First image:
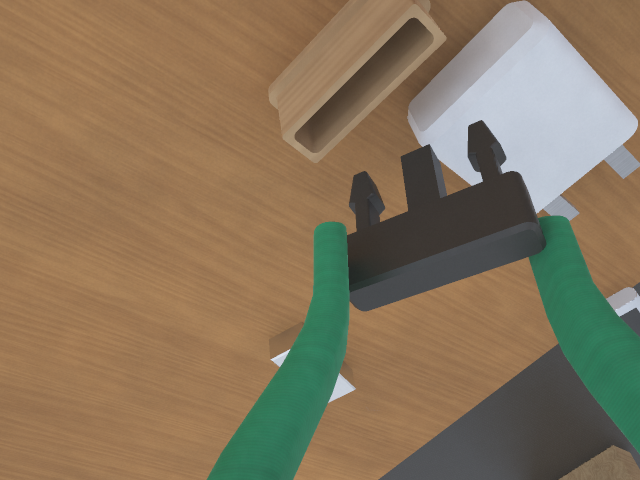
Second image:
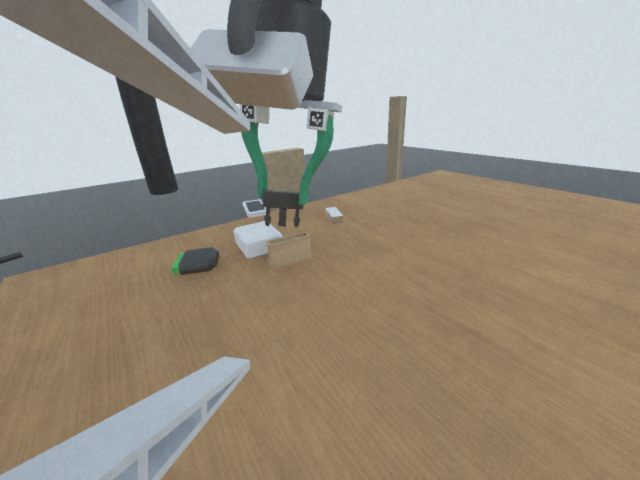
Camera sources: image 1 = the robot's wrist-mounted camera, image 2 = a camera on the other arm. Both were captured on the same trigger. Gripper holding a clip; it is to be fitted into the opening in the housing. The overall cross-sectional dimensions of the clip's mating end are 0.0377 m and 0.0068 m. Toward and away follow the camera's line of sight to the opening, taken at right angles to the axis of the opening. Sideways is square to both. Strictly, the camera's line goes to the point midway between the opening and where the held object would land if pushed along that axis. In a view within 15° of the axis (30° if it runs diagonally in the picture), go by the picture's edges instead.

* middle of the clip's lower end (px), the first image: [420, 158]
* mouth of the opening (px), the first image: [361, 89]
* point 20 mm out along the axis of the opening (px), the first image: [378, 132]
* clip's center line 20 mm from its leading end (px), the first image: [430, 216]
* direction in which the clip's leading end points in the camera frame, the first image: [0.00, -0.73, 0.68]
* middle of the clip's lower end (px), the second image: [281, 225]
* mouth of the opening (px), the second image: [288, 238]
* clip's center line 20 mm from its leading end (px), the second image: [282, 207]
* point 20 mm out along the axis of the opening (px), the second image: [285, 219]
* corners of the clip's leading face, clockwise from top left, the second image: [265, 224], [297, 225], [298, 227], [265, 226]
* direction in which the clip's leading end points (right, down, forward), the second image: [-0.12, 0.93, 0.36]
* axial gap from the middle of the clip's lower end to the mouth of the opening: 5.5 mm
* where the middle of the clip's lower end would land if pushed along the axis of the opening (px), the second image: [282, 230]
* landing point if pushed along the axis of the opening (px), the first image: [414, 146]

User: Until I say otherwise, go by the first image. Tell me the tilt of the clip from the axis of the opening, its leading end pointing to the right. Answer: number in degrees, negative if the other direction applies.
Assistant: 10

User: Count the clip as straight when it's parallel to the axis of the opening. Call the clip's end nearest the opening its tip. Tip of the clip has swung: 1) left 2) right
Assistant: 2

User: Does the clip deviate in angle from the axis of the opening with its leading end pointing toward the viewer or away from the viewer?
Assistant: toward

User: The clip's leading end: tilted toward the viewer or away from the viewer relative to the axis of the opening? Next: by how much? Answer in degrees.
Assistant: 4 degrees toward

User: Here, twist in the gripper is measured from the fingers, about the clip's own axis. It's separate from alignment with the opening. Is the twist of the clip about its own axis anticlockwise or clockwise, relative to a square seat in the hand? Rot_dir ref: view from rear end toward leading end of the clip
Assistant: anticlockwise

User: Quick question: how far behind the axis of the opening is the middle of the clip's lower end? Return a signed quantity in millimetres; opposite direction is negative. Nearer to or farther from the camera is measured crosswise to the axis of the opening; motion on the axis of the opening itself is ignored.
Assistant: 20.6

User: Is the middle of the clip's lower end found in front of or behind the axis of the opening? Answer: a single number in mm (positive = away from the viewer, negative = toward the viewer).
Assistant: 20.6

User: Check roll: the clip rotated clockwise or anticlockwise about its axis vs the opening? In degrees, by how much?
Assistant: 15 degrees clockwise

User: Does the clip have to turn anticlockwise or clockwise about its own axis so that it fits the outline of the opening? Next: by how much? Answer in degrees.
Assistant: 15 degrees anticlockwise

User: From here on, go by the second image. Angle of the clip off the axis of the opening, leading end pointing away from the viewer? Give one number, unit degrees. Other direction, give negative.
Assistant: -3
